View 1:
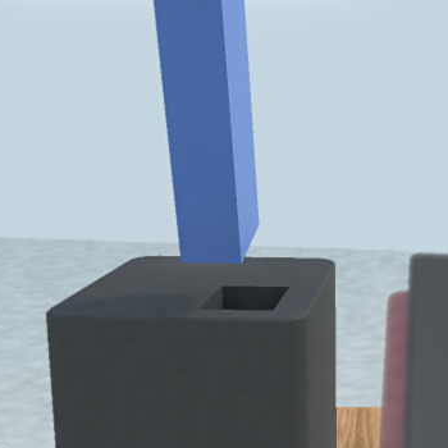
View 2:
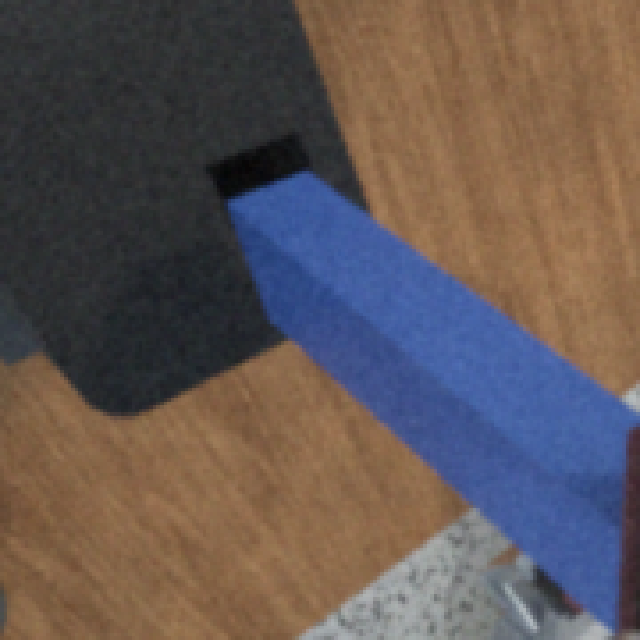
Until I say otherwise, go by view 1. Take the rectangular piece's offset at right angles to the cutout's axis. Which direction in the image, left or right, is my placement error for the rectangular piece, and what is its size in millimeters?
Left, 5 mm

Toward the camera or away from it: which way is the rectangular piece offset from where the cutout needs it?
Away

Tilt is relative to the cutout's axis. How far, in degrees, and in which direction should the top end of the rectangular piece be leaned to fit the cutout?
3° to the right

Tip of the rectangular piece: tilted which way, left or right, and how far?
3° to the right

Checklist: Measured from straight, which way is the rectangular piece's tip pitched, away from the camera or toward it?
The tip is pitched 14° away from the camera.

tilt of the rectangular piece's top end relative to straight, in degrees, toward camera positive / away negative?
+14°

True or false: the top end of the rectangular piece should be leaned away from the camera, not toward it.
True
